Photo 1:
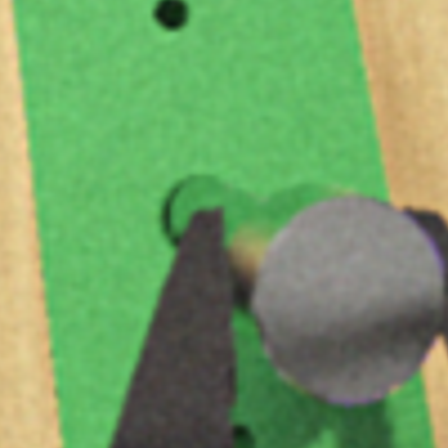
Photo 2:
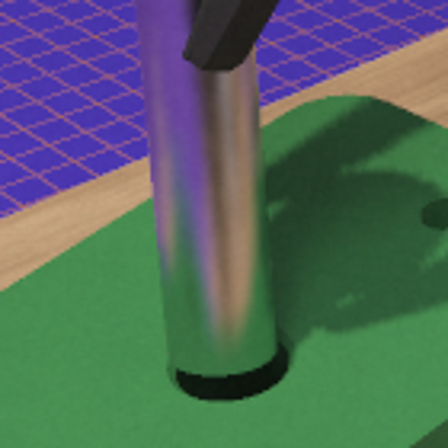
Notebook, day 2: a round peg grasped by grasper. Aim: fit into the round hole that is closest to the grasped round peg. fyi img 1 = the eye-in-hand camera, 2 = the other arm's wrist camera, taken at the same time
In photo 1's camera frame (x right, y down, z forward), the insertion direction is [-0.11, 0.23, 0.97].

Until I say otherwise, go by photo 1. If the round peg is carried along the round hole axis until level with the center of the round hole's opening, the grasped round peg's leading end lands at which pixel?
(205, 215)
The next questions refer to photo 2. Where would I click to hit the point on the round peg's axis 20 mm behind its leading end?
(208, 183)
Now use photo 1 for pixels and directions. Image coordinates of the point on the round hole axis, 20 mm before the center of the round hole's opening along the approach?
(219, 215)
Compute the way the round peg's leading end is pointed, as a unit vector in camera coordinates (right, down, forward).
[-0.22, 0.06, 0.97]
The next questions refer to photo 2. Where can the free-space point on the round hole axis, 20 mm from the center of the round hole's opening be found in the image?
(204, 212)
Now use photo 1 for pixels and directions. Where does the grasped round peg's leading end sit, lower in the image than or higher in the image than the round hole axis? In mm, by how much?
Higher, 1 mm
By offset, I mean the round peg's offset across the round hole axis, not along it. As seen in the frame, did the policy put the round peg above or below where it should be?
Above
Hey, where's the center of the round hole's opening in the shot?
(202, 219)
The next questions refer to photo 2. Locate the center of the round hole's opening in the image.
(231, 360)
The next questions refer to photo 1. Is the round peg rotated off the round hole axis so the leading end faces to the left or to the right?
Left
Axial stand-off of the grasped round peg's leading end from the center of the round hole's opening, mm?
1 mm
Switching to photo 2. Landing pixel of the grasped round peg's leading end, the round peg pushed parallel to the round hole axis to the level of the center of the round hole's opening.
(224, 360)
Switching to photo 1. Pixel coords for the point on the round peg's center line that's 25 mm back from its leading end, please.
(251, 241)
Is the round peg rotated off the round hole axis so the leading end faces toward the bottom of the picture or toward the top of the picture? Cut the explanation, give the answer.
Up
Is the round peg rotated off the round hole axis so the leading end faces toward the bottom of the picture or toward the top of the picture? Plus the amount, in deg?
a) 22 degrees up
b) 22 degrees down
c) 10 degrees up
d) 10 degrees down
c
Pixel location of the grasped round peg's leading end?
(206, 214)
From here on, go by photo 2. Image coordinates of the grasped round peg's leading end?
(222, 350)
